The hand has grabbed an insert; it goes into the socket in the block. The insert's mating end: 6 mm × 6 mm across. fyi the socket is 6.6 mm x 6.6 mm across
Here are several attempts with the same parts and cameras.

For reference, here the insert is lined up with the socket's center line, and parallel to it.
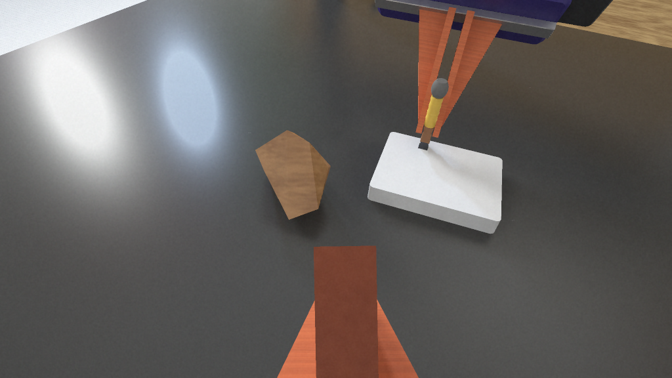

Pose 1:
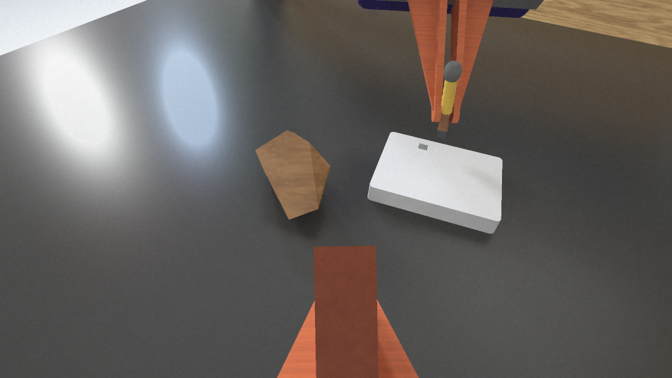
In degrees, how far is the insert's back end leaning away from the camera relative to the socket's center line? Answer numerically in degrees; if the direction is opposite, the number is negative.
1

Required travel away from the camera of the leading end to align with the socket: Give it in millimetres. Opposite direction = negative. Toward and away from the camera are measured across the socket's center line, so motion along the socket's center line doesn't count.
0

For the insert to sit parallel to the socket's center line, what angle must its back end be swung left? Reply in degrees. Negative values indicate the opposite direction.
-6
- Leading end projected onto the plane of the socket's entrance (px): [437, 150]
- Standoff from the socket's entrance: 13 mm

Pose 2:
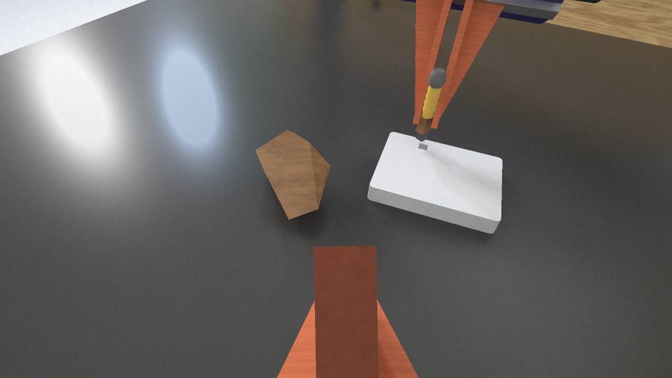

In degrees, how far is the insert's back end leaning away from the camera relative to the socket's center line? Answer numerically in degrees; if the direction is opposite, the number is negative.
1

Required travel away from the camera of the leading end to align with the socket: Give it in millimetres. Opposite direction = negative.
-2

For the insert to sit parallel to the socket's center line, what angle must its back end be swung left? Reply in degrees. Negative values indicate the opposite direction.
0
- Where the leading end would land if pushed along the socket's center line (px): [419, 144]
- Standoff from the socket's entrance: 5 mm

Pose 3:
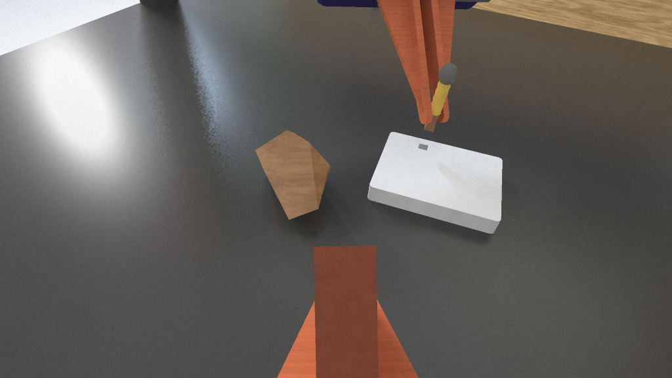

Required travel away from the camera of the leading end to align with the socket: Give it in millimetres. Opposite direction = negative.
2

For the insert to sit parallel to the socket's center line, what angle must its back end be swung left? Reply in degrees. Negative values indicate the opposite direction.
3
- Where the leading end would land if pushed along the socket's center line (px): [422, 148]
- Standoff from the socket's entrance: 12 mm

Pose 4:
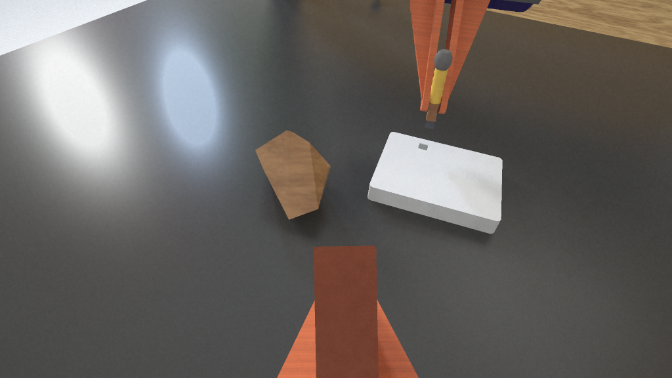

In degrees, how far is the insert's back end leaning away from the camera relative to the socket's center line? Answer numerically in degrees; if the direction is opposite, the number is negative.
5

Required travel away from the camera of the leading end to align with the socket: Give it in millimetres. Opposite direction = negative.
0

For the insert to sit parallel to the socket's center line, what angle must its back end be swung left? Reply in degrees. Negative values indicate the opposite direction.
-3
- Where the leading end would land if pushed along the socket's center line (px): [423, 146]
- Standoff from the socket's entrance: 18 mm
